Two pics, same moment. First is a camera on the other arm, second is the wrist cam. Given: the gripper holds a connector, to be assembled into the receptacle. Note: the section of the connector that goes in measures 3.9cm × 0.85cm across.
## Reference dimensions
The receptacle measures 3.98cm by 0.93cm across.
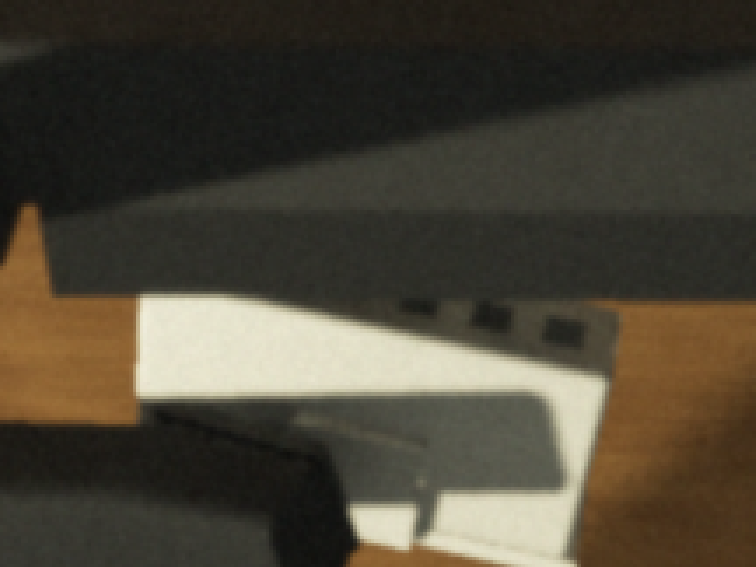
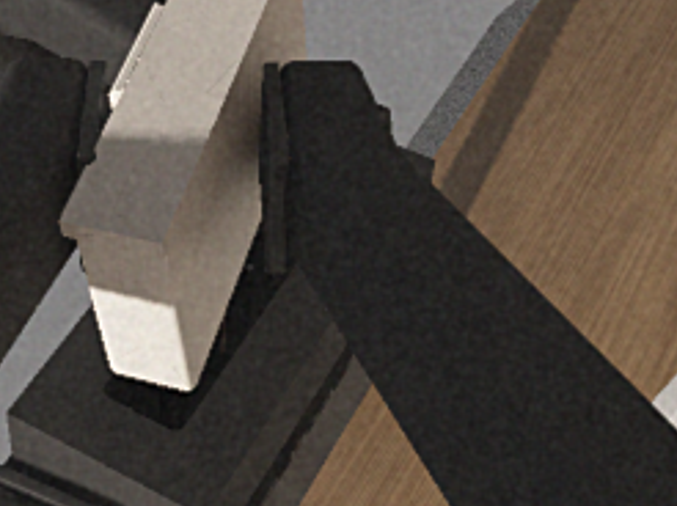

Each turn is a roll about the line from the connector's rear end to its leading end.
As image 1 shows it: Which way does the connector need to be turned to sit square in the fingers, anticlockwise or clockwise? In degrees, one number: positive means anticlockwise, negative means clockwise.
-19

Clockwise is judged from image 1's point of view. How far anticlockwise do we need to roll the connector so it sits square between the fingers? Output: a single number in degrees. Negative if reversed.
-19

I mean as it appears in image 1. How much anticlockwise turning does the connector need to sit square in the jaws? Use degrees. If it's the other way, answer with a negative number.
-19

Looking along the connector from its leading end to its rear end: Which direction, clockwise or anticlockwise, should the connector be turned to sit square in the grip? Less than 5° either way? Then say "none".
Clockwise
